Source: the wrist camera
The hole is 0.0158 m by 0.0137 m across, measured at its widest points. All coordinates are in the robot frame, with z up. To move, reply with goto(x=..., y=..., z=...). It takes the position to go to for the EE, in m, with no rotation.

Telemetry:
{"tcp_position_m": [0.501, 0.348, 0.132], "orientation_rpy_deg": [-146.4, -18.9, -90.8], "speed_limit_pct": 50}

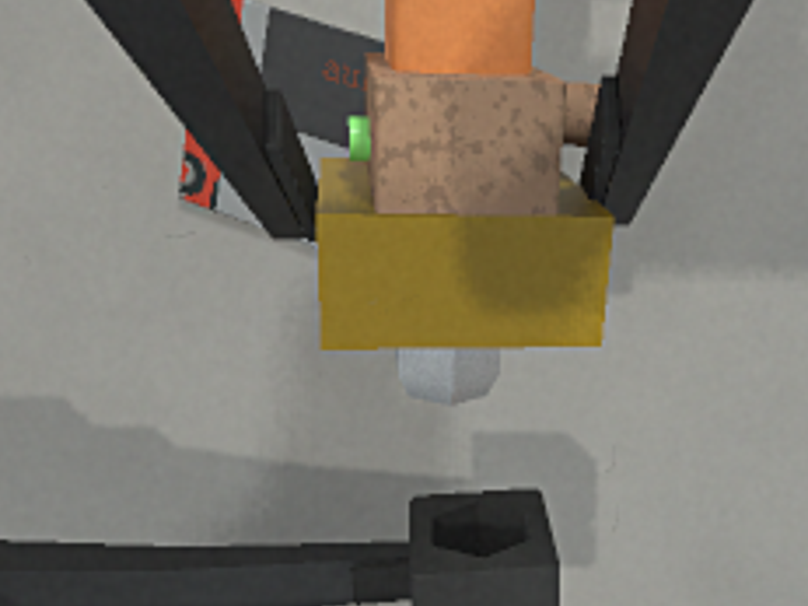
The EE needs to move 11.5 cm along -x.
goto(x=0.386, y=0.348, z=0.132)
